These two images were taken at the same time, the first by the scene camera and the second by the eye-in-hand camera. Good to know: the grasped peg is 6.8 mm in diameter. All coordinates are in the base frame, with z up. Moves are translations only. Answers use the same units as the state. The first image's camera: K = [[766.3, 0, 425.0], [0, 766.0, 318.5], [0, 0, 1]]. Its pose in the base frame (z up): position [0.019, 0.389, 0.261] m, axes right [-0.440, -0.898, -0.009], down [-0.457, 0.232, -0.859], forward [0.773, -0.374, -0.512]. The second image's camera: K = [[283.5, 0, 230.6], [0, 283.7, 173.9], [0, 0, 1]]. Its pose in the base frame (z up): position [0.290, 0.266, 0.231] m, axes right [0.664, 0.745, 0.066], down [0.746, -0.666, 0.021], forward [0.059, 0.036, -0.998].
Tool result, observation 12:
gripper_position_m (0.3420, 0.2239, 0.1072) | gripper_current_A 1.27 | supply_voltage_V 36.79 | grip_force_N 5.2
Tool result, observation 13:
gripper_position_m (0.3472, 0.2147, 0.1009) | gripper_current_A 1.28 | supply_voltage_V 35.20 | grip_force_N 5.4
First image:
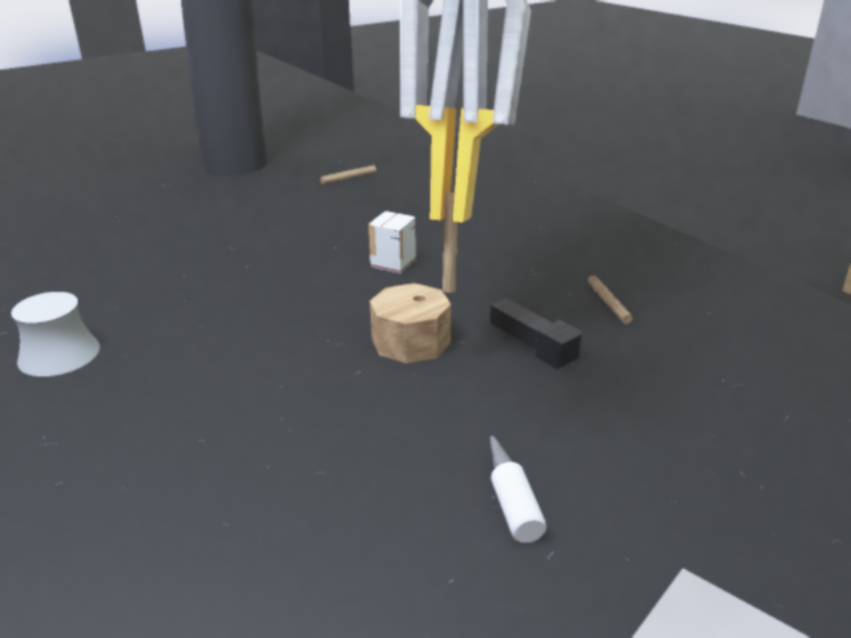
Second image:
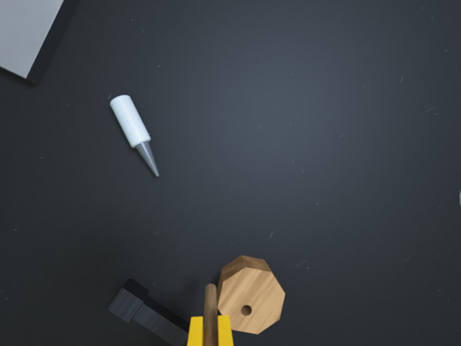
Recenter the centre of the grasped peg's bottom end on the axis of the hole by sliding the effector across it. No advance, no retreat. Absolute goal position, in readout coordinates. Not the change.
(0.3823, 0.2162, 0.1009)
